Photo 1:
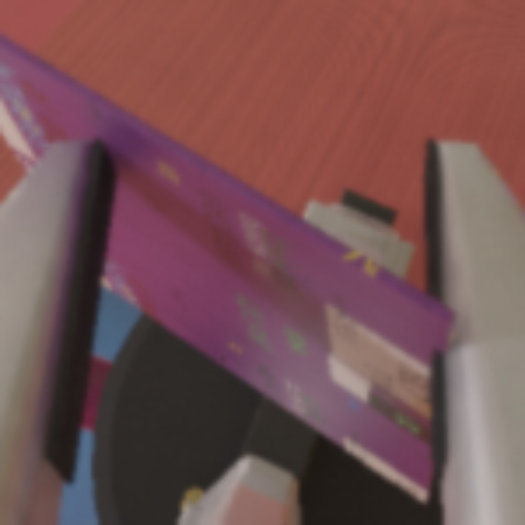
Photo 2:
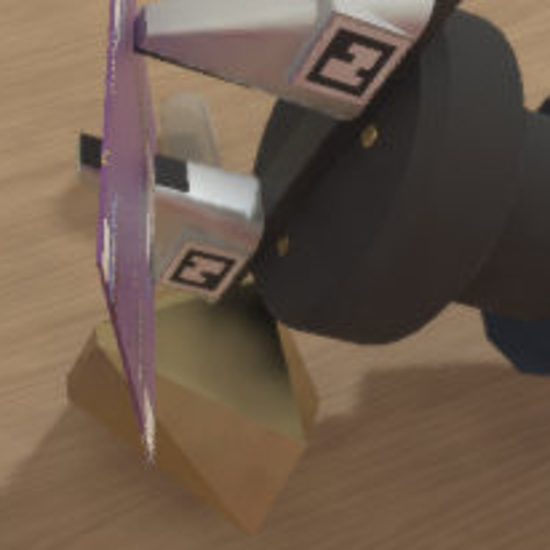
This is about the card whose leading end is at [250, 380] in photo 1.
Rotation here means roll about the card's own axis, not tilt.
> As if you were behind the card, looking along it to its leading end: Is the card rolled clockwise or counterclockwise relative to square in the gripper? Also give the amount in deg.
30° clockwise
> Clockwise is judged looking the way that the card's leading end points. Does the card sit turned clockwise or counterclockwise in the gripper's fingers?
clockwise
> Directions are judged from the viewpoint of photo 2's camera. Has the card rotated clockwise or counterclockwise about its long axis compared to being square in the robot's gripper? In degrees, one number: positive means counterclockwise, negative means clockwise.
30
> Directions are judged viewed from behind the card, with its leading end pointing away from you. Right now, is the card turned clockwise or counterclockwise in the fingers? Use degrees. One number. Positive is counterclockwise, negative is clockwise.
-30
